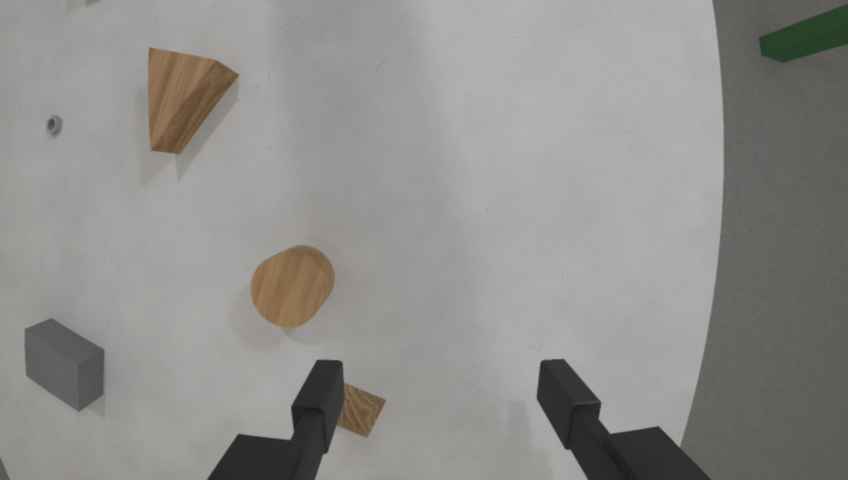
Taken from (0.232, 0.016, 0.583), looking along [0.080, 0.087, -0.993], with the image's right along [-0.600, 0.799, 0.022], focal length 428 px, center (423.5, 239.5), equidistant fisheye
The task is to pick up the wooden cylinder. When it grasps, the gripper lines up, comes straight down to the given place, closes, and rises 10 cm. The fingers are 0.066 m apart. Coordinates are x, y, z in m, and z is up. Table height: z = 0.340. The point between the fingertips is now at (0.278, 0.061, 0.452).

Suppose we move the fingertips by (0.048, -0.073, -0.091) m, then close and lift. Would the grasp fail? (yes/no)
no
